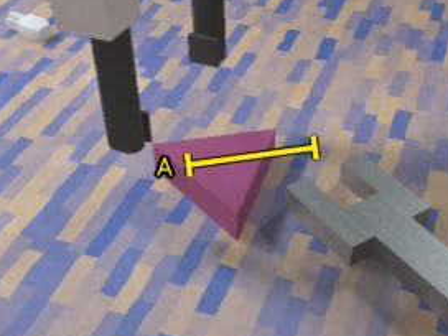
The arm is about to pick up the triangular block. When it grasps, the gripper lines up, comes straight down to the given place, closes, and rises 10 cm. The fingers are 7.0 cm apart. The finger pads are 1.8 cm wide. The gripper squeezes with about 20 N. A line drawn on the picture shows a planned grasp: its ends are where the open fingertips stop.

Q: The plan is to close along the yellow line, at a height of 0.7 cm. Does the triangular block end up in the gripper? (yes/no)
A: no
